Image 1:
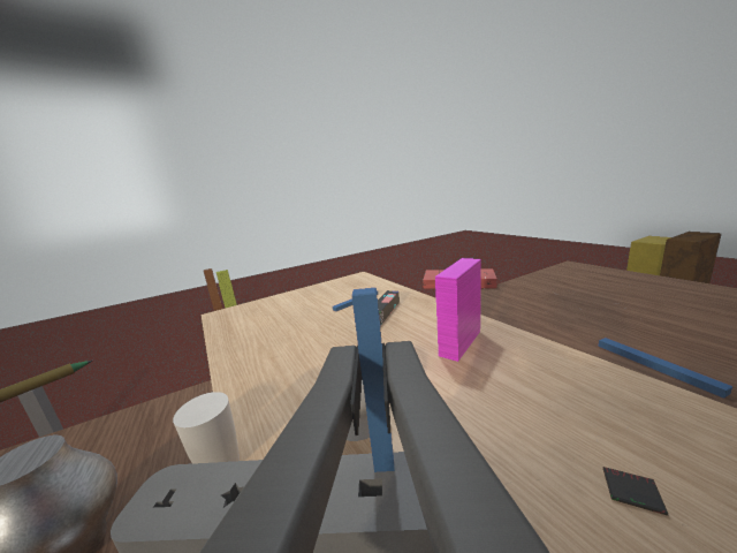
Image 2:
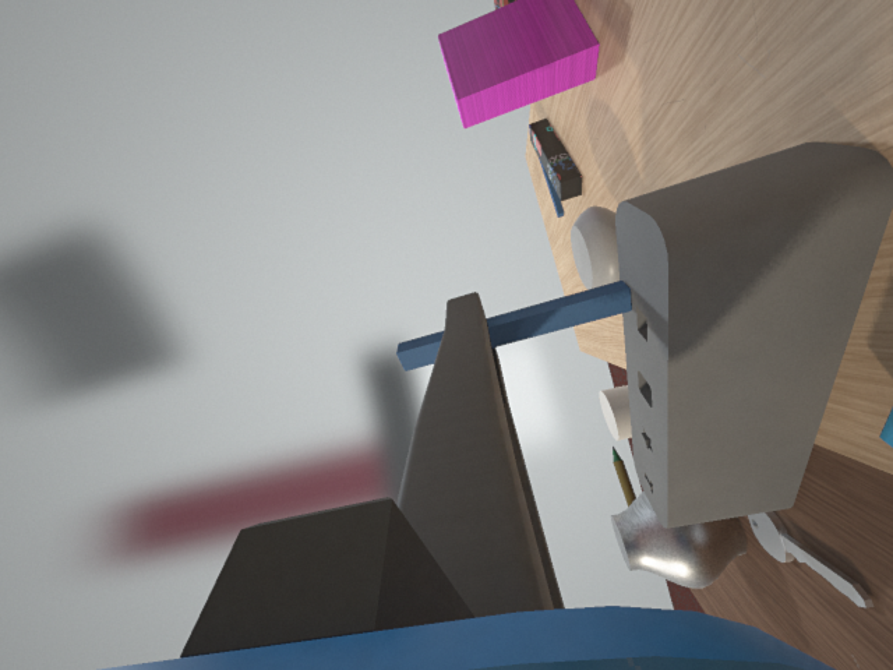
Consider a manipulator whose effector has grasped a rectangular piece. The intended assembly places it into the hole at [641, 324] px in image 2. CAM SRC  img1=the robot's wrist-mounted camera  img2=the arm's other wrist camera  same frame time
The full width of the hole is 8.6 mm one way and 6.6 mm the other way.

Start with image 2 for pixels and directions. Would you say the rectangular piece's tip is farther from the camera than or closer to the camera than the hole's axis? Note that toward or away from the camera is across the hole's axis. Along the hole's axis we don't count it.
farther
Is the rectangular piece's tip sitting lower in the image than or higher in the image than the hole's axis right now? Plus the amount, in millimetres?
higher, 9 mm
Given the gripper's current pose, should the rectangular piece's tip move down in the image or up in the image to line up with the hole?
down
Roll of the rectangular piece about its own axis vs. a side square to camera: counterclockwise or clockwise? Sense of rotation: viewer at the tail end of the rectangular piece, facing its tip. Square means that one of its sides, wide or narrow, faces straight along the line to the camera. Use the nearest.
clockwise
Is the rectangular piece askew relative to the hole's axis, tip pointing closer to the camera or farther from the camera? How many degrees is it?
0°
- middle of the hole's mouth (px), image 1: (370, 487)
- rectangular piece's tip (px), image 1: (384, 465)
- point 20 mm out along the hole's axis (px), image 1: (364, 444)
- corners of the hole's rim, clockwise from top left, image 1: (359, 479), (382, 478), (382, 495), (358, 497)
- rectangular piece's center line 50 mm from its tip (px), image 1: (371, 353)
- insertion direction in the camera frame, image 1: [0.10, 0.95, 0.29]
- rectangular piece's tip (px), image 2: (627, 295)
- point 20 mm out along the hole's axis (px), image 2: (571, 342)
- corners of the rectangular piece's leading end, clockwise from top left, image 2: (623, 279), (631, 288), (632, 310), (624, 301)
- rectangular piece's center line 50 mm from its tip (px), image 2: (467, 339)
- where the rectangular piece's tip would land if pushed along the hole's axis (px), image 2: (628, 295)
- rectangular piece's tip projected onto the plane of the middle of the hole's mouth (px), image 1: (384, 465)
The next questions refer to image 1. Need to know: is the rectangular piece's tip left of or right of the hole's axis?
right
